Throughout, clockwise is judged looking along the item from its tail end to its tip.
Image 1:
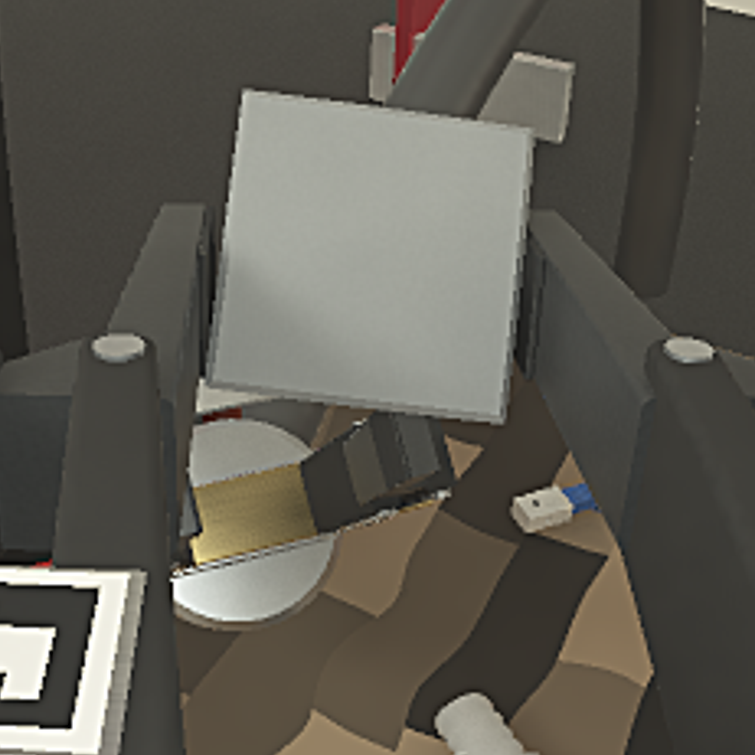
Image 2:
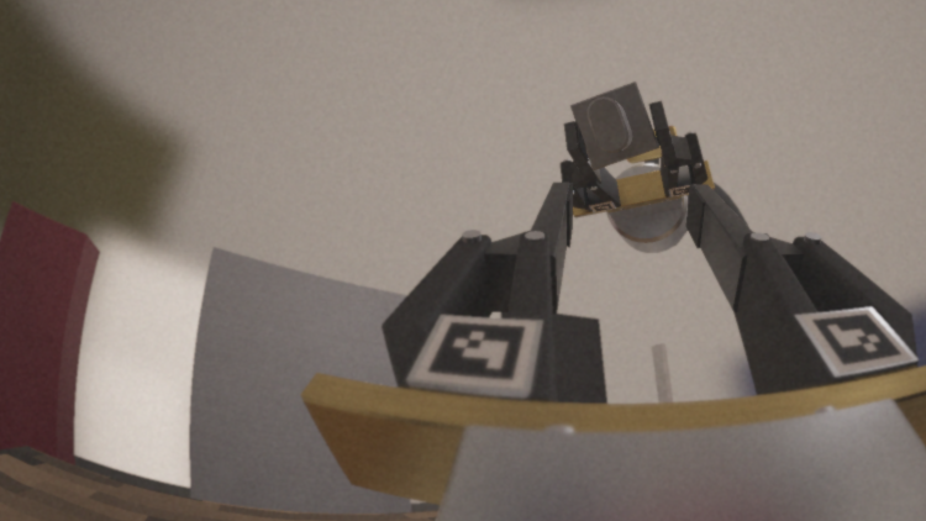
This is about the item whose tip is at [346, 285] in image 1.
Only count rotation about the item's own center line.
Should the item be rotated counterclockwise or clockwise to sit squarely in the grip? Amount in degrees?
Counterclockwise, 7 deg
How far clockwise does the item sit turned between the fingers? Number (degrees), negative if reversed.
7
